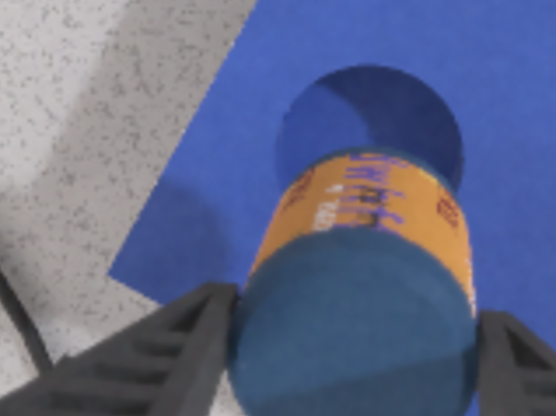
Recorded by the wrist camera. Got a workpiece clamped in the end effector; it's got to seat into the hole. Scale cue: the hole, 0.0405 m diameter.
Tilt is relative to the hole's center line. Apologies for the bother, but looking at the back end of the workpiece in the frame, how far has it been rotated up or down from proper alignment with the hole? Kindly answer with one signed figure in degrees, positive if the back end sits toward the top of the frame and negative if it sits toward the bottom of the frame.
-7.9°

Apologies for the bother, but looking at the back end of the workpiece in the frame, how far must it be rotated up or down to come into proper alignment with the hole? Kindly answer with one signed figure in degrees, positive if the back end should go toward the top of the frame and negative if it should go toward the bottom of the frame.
+7.9°

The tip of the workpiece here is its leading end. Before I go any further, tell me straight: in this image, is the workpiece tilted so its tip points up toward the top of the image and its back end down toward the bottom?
Yes

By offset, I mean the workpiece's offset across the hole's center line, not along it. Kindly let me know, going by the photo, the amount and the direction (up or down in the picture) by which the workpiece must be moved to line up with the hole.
Up, 5 mm

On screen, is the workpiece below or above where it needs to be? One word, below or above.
below

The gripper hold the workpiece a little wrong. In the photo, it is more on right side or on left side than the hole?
Right side

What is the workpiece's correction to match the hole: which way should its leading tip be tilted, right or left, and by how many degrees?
Left, 2.3 degrees

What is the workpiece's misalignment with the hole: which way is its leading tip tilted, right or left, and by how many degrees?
Right, 2.3 degrees
